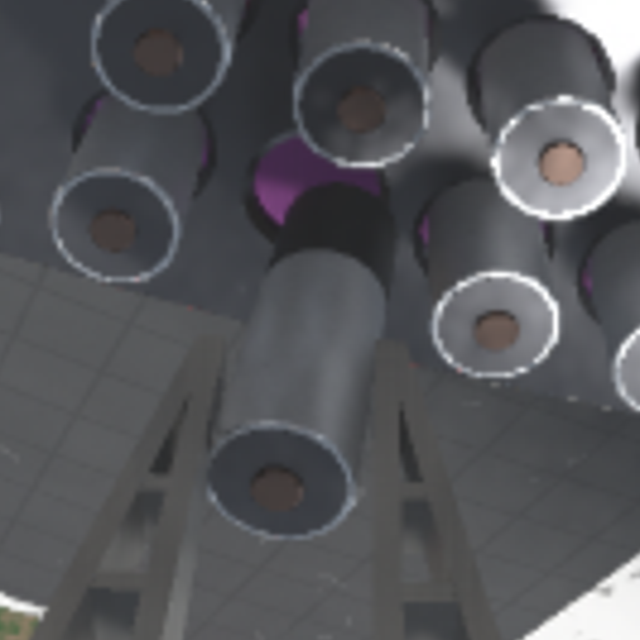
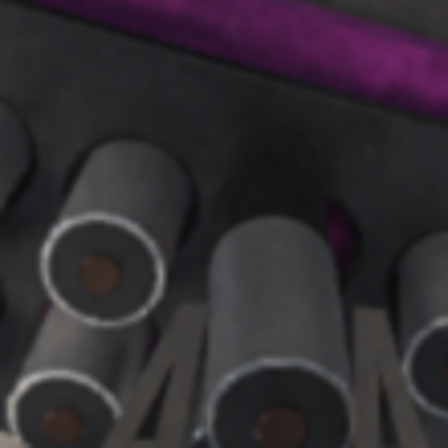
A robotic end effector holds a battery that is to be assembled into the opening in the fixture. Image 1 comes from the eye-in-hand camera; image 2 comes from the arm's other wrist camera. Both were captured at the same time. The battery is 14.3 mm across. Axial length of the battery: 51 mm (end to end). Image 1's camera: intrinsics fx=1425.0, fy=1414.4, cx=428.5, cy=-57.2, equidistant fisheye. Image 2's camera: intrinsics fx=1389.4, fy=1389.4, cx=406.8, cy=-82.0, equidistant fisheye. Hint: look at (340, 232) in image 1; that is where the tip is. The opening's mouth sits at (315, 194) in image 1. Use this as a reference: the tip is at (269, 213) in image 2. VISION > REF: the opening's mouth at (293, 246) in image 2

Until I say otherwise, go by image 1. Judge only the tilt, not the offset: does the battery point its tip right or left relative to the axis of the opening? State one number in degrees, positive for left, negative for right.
-4.9

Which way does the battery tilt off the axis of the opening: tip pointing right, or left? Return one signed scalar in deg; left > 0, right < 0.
-4.9

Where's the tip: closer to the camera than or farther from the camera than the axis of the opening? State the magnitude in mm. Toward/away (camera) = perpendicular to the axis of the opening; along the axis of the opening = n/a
Farther, 4.6 mm

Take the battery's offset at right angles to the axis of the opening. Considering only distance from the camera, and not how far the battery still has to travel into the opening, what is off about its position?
It is too far from the camera

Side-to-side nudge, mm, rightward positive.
-3.4 mm
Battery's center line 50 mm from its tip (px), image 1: (278, 484)
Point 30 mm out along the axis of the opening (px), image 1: (302, 324)
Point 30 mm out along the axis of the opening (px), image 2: (280, 363)
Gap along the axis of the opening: 0.7 mm
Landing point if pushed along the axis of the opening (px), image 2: (269, 211)
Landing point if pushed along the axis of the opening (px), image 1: (340, 229)
